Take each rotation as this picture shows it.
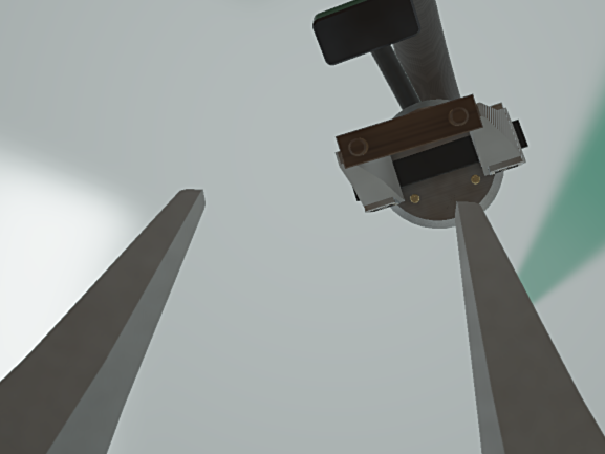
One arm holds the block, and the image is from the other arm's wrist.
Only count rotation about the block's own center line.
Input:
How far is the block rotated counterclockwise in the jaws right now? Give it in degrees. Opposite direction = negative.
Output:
-2
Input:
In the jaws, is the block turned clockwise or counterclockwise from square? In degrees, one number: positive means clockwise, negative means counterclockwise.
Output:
2
